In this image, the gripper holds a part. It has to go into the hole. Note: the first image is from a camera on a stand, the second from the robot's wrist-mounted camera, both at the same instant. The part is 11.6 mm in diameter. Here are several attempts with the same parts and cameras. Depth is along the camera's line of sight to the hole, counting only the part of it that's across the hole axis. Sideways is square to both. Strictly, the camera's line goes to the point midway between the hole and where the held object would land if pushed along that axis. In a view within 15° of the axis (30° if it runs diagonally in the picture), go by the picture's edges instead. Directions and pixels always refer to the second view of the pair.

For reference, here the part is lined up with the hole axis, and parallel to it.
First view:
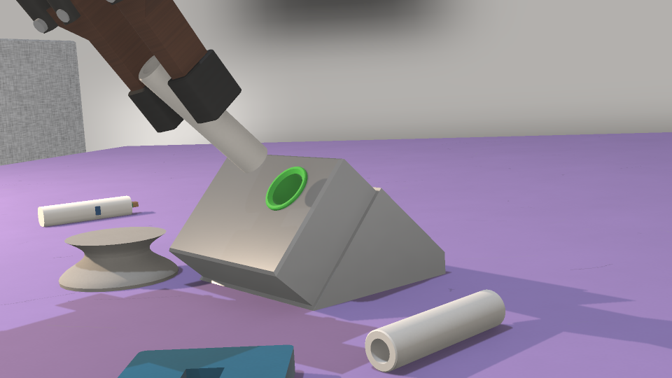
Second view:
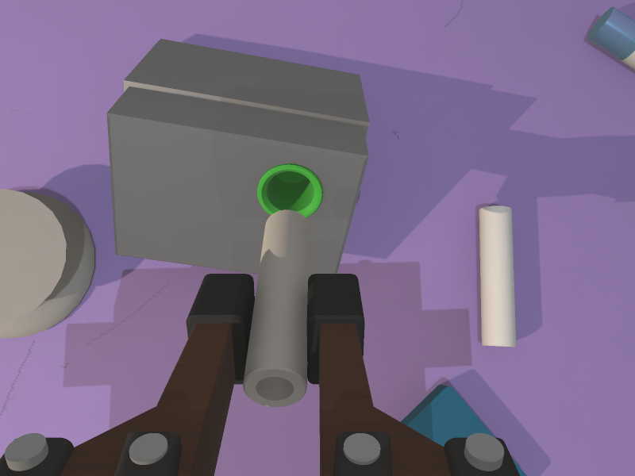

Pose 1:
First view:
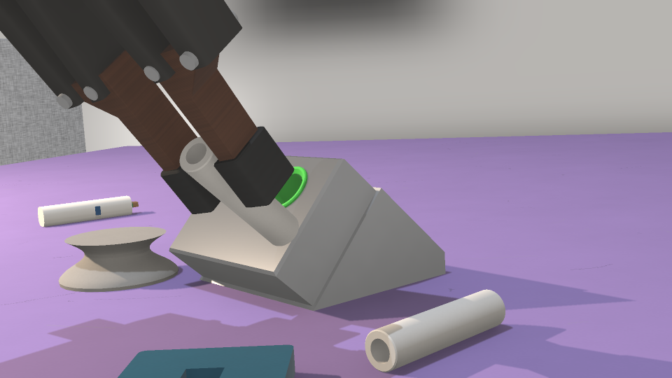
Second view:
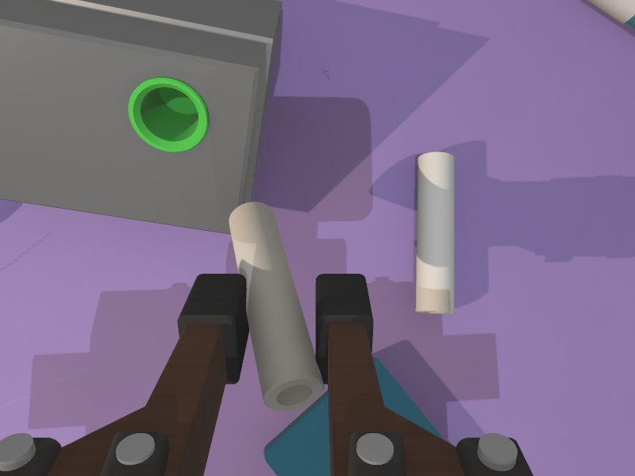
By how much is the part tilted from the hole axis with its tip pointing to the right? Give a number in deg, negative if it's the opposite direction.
-16
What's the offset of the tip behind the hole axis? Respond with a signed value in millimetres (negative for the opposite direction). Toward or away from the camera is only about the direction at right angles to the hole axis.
15.3
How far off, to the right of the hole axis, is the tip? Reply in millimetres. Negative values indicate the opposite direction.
26.7
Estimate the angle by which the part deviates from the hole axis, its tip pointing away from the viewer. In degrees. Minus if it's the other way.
-2
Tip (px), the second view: x=251, y=219

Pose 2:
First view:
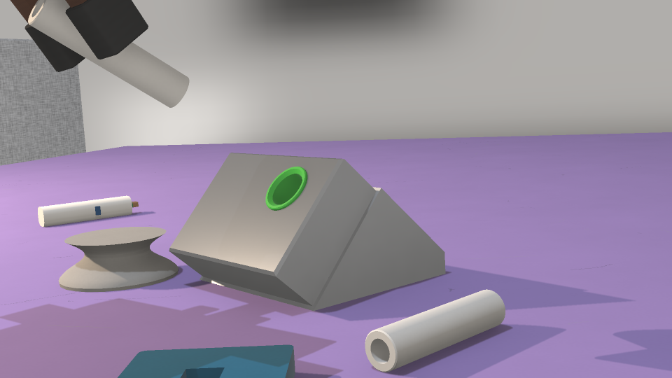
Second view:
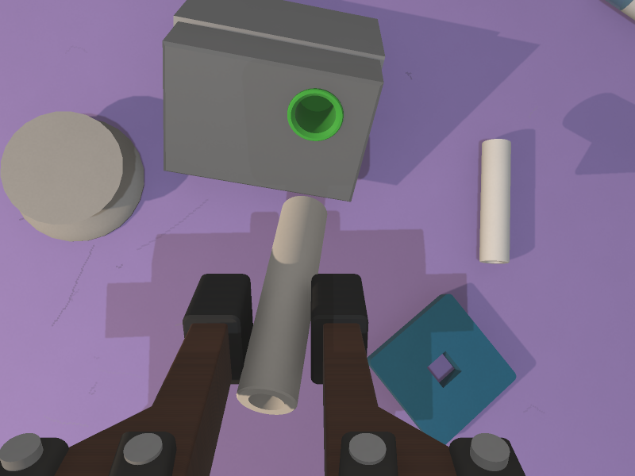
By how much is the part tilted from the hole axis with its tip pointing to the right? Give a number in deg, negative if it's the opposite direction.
5
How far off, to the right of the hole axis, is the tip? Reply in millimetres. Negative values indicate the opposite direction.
-0.9
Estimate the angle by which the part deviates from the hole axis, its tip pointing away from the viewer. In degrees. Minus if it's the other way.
-9
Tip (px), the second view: x=304, y=212

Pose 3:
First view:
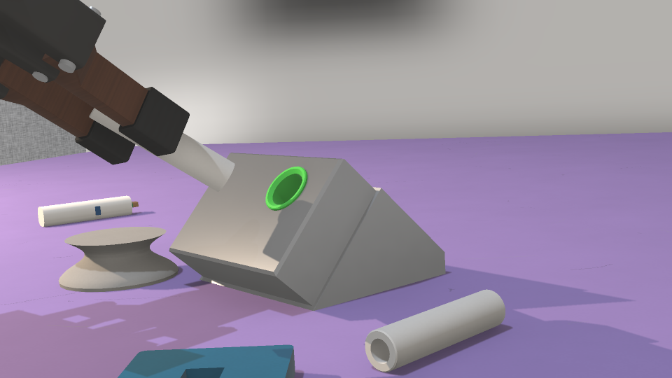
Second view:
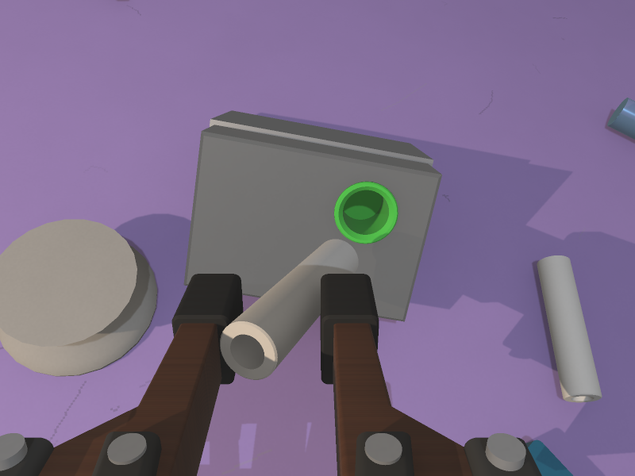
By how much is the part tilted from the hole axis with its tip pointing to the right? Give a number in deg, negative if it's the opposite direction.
20
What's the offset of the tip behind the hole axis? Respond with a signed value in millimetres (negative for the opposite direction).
5.4
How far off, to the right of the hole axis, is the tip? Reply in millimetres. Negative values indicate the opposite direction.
-10.7
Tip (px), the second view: x=337, y=259
